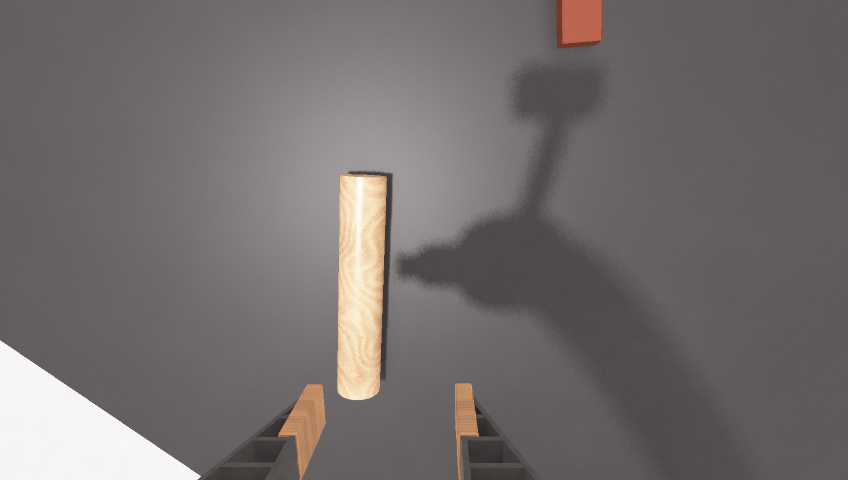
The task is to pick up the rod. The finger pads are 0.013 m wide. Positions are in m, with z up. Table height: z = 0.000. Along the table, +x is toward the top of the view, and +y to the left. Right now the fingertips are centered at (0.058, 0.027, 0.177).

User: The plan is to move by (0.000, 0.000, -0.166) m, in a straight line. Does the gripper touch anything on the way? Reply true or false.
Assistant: true

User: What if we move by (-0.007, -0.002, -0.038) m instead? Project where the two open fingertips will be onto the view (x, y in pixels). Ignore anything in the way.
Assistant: (352, 369) and (457, 369)

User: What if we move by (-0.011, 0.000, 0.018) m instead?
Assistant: (312, 465) and (457, 465)
